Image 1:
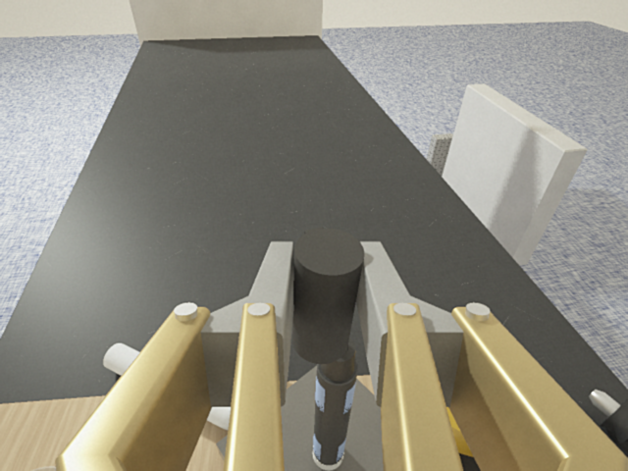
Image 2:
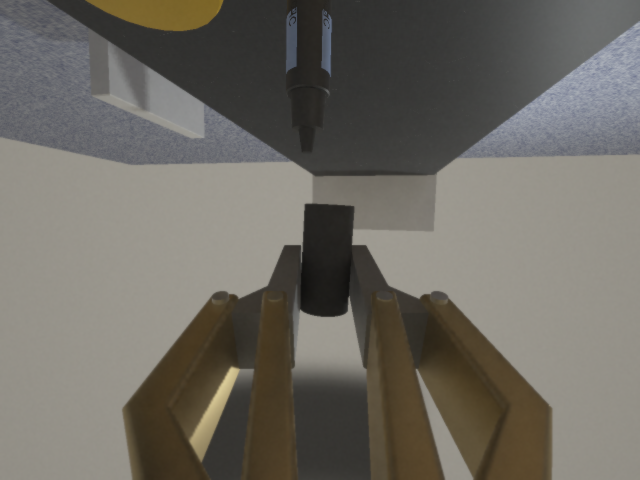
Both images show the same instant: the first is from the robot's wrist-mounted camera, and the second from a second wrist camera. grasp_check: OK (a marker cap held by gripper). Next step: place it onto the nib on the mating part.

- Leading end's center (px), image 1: (320, 339)
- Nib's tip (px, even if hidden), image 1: (341, 333)
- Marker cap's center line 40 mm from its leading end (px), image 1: (329, 254)
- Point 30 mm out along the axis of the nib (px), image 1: (346, 286)
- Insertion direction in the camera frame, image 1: [-0.02, 0.76, 0.65]
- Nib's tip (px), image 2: (306, 152)
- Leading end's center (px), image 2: (329, 204)
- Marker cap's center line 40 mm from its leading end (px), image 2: (323, 304)
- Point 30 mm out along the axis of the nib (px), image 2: (305, 218)
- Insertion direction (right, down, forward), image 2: [0.02, -1.00, -0.08]
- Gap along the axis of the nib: 24.1 mm
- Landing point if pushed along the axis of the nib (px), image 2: (330, 141)
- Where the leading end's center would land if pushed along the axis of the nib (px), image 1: (318, 376)
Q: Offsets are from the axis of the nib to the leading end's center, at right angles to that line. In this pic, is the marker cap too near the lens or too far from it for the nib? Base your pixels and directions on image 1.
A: Too near
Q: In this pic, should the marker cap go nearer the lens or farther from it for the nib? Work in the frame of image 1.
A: Farther
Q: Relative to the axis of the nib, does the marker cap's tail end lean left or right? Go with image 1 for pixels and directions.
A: Right
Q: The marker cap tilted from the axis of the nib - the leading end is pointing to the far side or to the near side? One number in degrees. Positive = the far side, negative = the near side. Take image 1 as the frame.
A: -1
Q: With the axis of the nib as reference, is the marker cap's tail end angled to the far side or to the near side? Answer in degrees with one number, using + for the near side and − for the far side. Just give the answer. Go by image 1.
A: -1
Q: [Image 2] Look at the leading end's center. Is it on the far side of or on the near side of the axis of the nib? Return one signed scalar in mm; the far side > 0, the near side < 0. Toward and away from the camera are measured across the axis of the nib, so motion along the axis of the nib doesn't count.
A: -19.6
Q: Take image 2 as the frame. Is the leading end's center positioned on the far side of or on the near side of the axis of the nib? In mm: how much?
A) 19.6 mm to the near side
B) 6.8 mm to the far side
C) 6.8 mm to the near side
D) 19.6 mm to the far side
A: A
